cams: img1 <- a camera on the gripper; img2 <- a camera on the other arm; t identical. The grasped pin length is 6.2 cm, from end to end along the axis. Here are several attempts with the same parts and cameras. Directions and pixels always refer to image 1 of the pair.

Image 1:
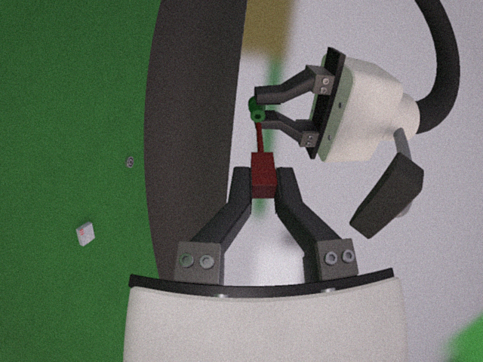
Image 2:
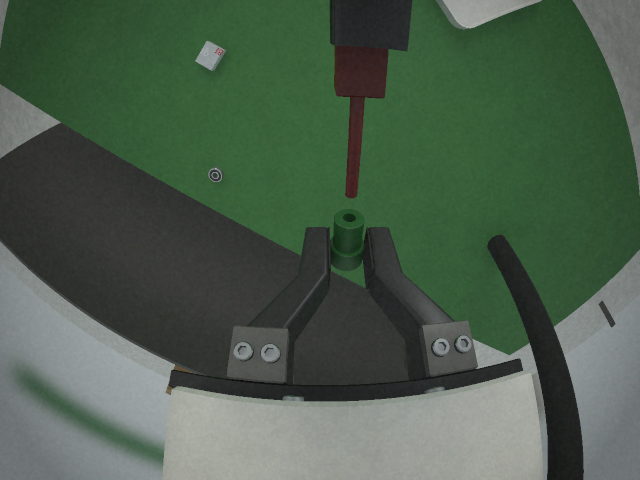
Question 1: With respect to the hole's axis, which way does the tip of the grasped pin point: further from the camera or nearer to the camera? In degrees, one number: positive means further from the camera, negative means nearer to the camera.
-0.1
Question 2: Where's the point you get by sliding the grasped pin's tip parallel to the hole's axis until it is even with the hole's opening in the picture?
(257,116)

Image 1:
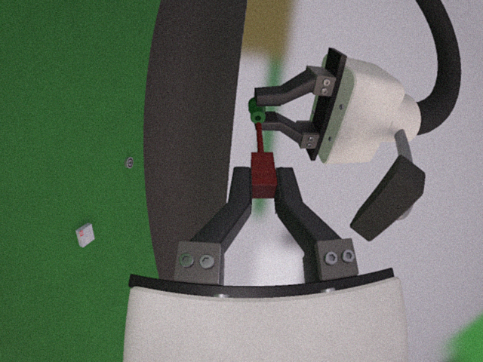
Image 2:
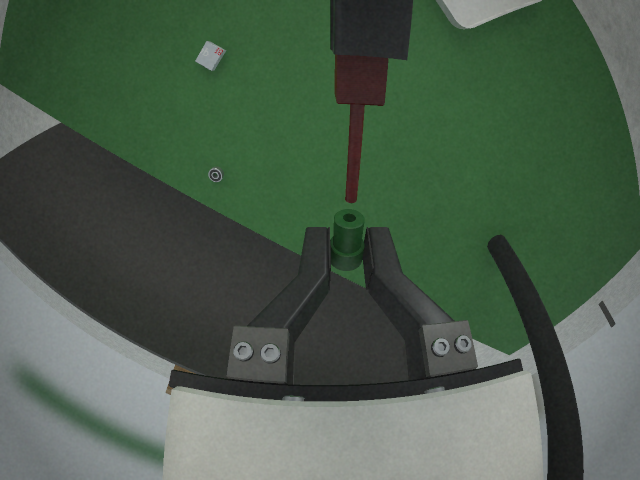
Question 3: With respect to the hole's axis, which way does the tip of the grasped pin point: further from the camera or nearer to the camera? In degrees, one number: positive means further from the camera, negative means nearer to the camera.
0.0
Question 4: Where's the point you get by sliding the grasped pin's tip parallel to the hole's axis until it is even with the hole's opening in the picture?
(257,118)

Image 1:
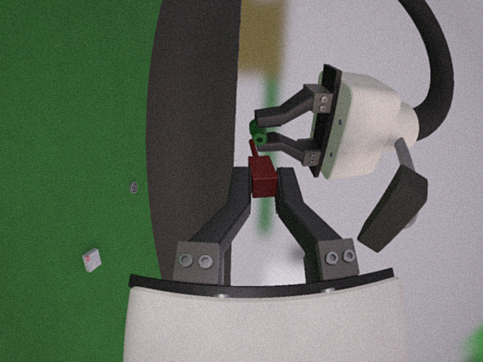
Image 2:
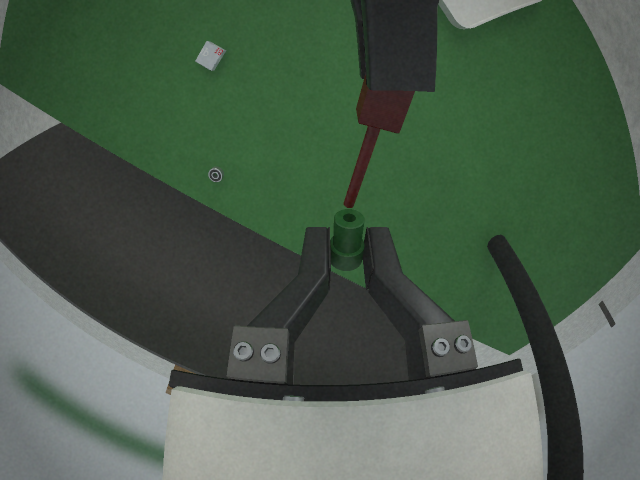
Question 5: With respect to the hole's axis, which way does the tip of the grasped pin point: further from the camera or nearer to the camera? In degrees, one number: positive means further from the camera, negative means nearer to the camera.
10.4
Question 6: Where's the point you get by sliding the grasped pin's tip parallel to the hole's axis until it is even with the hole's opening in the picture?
(251,140)
